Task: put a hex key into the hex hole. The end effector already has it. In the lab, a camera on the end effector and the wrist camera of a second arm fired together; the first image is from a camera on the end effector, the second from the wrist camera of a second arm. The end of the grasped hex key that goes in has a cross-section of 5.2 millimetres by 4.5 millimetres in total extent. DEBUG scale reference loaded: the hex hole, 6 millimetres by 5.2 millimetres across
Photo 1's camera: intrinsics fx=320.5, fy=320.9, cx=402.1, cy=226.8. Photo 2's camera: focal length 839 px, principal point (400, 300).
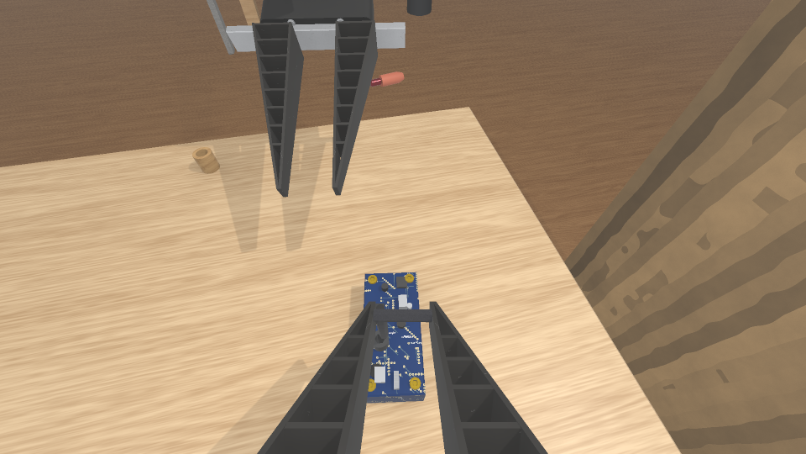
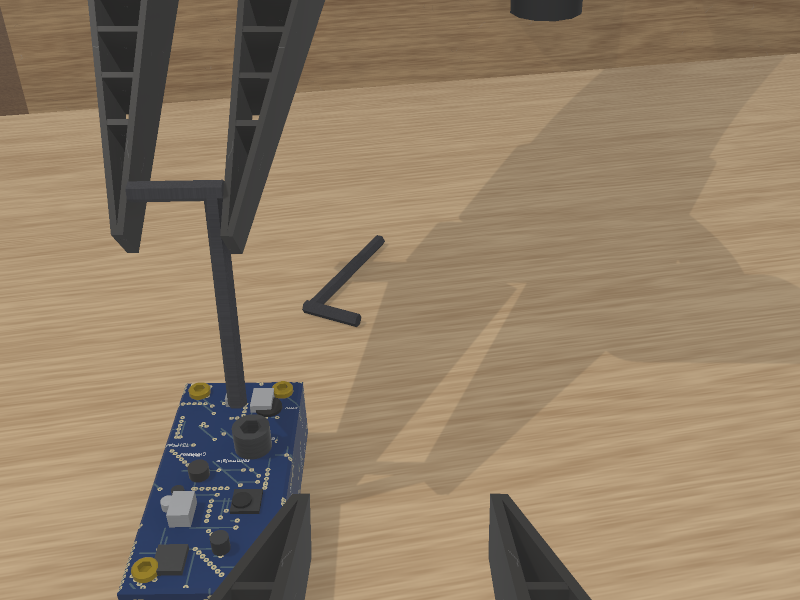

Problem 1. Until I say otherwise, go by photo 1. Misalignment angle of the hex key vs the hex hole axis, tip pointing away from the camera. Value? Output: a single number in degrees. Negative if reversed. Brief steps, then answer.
If it were straight, the hex key would be seen about 19° from end-on
It's seen about 7° from end-on
Its rear end leans 19 - 7 = 12° nearer to the camera, so its tip points further from the camera
Answer: 12
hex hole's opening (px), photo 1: (379, 338)
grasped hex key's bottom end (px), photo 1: (383, 334)
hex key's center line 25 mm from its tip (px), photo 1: (382, 327)
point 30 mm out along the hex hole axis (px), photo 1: (376, 319)
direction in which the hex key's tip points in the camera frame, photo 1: [-0.03, 0.43, 0.90]
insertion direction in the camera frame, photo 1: [-0.01, 0.60, 0.80]
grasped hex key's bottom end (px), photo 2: (237, 405)
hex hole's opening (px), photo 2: (250, 426)
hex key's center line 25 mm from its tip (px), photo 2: (227, 318)
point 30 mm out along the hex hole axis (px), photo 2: (237, 336)
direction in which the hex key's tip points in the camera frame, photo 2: [0.03, 0.93, 0.38]
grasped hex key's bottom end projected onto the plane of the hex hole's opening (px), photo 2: (241, 426)
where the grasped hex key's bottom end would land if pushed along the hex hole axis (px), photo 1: (384, 338)
